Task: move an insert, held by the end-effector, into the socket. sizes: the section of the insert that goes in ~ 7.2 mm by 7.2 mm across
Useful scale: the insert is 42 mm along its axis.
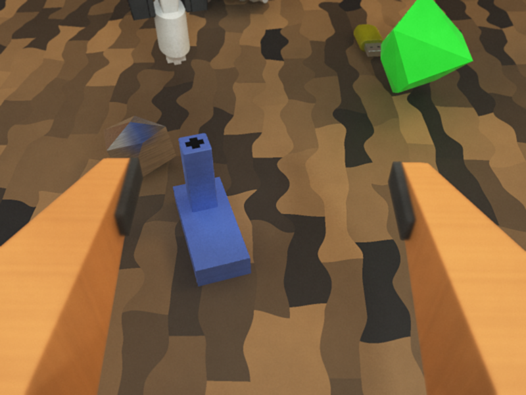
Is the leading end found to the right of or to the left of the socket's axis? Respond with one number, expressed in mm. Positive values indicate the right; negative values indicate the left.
-2.7

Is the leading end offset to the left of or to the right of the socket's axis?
left

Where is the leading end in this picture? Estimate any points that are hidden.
(176, 60)

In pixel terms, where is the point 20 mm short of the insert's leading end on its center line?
(169, 10)

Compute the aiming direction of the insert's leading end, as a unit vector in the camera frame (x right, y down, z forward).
[0.02, 0.73, 0.68]

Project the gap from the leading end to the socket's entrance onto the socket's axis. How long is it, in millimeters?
41.2 mm

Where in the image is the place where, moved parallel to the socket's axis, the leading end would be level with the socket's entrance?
(188, 145)

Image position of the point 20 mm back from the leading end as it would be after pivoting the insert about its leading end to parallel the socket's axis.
(169, 10)

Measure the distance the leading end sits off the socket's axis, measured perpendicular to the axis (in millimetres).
3.0 mm
